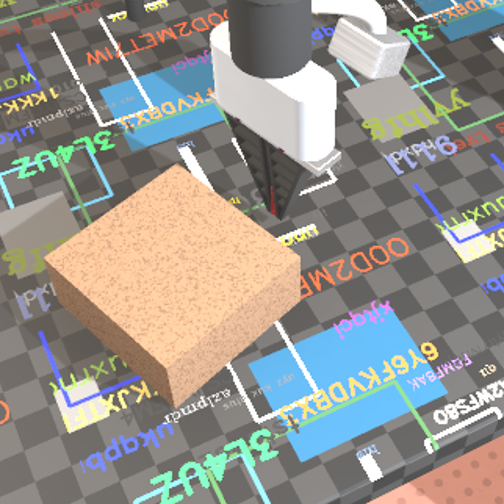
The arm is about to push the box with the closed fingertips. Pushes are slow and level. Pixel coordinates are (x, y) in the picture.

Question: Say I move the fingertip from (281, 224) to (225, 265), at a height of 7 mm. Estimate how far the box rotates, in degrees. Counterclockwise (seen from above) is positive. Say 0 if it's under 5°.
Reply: 0
